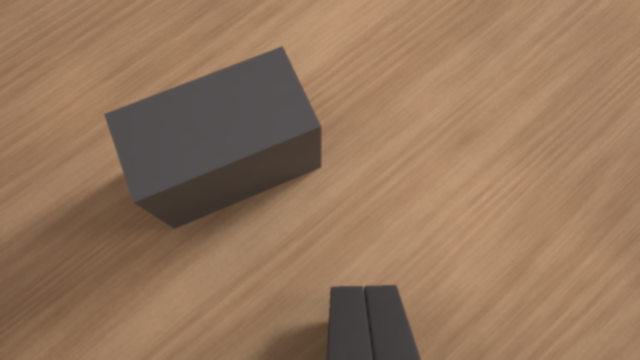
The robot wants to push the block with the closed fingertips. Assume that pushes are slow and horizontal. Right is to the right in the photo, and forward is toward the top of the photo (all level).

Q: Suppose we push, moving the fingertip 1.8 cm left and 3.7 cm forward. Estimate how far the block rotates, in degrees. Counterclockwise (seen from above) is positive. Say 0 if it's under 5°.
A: 22

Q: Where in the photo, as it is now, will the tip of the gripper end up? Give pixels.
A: (289, 152)

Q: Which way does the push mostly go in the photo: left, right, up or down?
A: up

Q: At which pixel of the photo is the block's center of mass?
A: (224, 143)

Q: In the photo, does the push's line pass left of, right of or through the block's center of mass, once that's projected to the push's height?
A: Right of it

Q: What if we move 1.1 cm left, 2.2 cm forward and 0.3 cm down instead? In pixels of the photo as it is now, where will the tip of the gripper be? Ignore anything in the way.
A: (318, 214)
